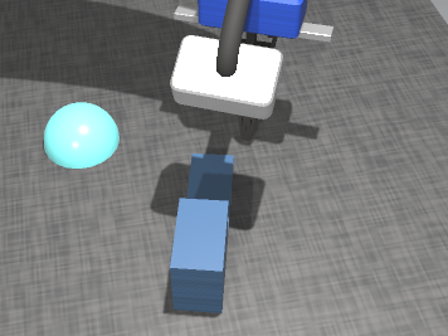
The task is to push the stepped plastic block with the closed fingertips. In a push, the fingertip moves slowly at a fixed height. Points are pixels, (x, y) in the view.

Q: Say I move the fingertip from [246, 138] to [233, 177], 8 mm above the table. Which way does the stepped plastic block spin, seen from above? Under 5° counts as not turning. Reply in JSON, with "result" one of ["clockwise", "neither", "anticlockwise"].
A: {"result": "neither"}
